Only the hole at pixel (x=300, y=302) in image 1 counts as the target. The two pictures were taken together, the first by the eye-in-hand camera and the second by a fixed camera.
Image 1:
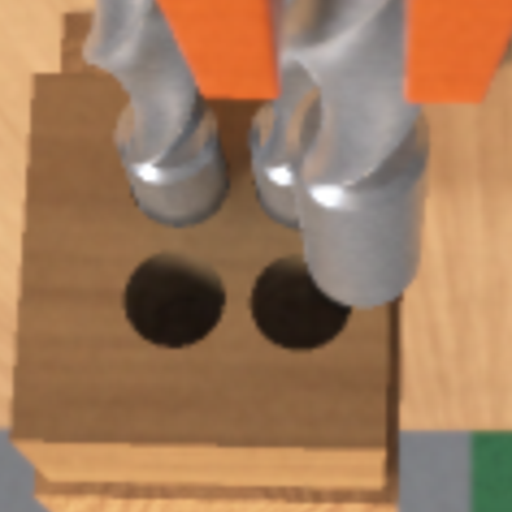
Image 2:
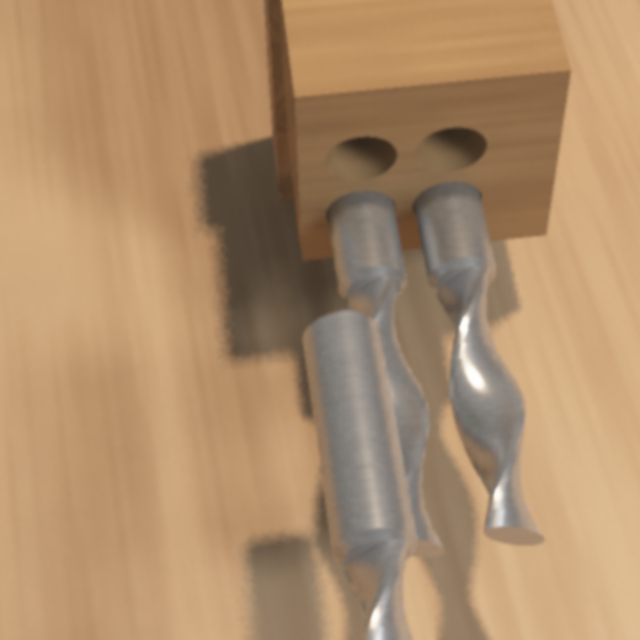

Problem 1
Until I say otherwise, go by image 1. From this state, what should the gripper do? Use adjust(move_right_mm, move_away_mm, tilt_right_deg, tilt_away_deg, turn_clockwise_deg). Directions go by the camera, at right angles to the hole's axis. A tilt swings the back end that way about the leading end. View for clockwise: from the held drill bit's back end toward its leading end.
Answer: adjust(-8.0, 5.5, 1, 2, 0)
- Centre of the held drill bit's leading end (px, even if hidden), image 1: (363, 253)
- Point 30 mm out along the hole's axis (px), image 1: (292, 232)
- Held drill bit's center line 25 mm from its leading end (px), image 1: (360, 188)
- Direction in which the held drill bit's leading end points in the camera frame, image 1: [0.00, 0.15, 0.99]
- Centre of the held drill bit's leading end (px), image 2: (340, 328)
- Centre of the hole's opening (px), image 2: (361, 158)
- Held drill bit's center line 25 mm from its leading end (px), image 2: (361, 462)
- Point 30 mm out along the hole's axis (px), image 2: (383, 297)
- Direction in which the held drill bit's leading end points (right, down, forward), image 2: [-0.12, -0.70, 0.70]
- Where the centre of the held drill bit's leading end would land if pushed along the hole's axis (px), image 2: (315, 147)
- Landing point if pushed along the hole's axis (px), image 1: (363, 338)

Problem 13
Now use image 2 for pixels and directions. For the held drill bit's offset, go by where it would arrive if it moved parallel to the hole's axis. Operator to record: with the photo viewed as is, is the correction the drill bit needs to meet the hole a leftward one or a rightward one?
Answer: Rightward

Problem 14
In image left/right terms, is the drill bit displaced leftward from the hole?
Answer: Yes

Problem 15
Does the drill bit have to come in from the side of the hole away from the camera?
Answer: No

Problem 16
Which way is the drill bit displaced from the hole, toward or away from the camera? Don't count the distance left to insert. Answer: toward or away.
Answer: toward

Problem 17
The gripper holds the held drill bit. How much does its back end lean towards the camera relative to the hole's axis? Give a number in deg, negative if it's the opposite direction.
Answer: 2.4

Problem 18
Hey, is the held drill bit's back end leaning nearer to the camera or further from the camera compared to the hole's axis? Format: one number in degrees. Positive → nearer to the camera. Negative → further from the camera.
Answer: 2.4
